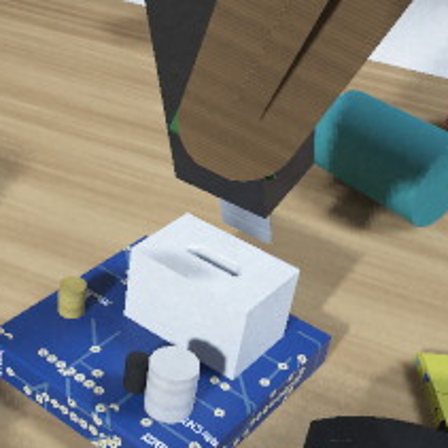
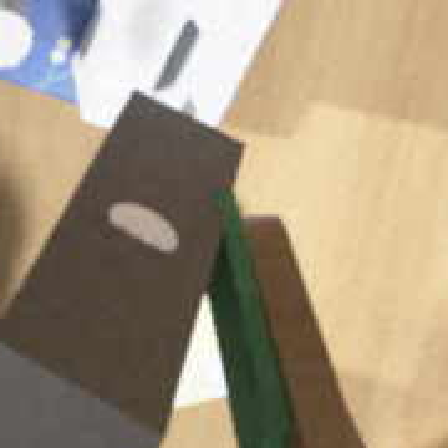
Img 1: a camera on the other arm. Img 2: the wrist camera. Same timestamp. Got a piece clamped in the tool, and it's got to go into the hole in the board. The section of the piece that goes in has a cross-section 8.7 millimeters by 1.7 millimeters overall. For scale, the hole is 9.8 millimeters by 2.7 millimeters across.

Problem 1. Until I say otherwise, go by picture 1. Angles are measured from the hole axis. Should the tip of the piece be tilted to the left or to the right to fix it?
The tip should be tilted to the left.

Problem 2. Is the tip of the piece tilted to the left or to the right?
The tip is tilted to the right.

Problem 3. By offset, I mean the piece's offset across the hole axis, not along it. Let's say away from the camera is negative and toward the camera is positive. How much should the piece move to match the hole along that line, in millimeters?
-1.8 mm

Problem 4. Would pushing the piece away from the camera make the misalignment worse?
No

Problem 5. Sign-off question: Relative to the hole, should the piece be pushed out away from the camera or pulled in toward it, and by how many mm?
Out away from the camera, 1.8 mm

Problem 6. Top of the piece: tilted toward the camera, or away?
Toward

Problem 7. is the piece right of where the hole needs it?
yes

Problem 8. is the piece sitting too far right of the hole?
yes
